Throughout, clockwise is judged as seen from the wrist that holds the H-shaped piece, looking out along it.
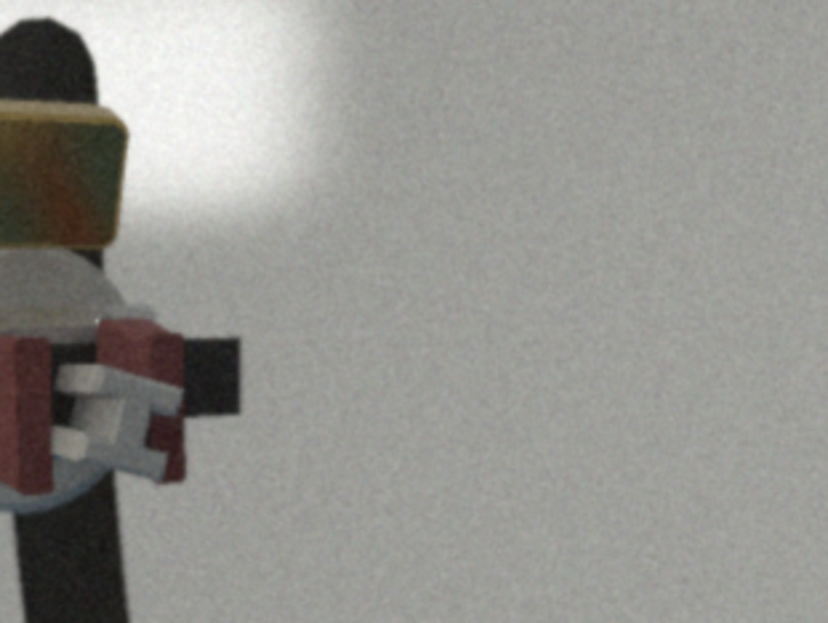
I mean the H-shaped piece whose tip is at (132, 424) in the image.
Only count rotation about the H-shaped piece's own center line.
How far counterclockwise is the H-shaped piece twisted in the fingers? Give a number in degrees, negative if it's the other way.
17
